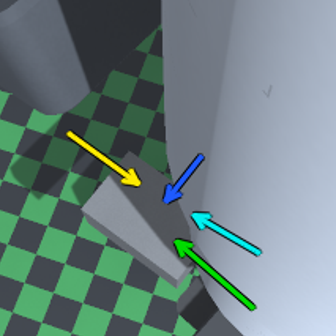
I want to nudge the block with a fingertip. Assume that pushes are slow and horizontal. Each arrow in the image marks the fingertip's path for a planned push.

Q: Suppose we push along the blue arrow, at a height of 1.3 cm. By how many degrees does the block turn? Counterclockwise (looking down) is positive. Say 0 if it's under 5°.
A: 0
